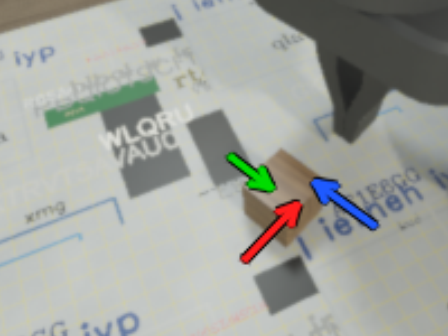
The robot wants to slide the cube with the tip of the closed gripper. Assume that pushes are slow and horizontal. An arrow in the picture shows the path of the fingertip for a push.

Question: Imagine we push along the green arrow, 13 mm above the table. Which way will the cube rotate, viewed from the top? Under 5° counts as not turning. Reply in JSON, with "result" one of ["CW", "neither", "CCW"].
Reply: {"result": "neither"}
